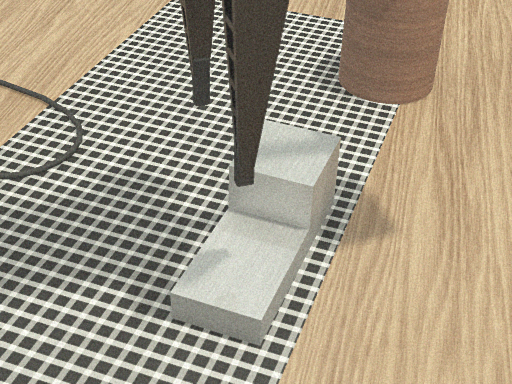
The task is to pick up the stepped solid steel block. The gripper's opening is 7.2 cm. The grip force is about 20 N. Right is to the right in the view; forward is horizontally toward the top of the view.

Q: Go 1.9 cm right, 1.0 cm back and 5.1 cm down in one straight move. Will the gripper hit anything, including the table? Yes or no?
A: Yes
